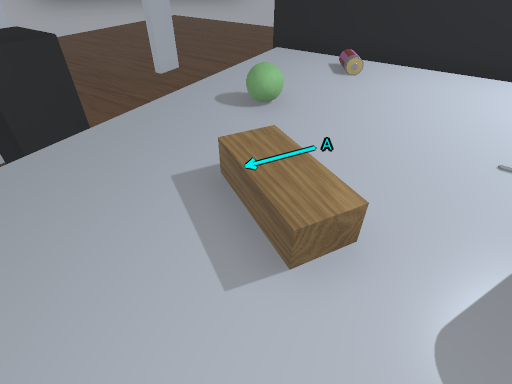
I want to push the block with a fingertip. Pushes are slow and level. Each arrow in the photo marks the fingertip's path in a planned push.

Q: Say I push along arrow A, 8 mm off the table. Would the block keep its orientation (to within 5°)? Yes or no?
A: No
